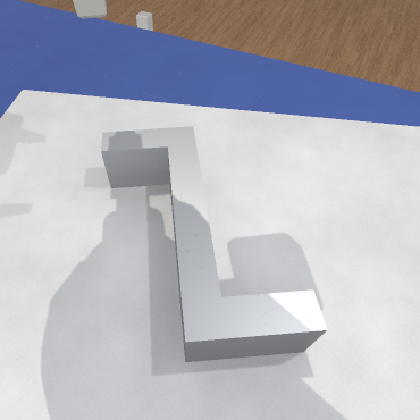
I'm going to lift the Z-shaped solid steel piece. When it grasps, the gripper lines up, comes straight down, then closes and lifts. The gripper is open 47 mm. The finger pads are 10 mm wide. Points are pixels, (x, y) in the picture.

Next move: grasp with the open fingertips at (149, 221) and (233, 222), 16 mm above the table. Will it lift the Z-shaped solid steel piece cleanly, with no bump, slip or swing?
Yes.
